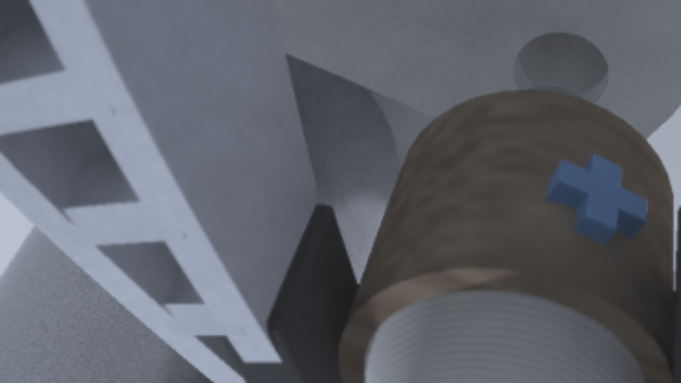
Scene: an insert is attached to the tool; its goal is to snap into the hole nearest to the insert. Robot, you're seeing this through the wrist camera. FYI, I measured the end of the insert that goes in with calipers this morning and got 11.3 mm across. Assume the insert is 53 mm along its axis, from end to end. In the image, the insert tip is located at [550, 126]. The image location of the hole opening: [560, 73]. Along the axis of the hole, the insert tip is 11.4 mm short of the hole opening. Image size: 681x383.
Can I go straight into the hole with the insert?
Yes. It's lined up and straight, so slide it straight in.
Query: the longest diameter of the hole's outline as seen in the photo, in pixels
96 px
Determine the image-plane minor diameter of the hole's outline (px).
80 px
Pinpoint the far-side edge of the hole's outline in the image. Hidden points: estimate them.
[553, 112]
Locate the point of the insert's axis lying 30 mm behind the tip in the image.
[513, 330]
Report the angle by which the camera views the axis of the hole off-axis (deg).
31.6°
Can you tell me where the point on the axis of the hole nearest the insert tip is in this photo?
[550, 126]
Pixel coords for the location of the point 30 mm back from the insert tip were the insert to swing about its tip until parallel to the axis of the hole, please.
[513, 330]
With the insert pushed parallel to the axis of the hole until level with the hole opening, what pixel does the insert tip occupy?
[560, 73]
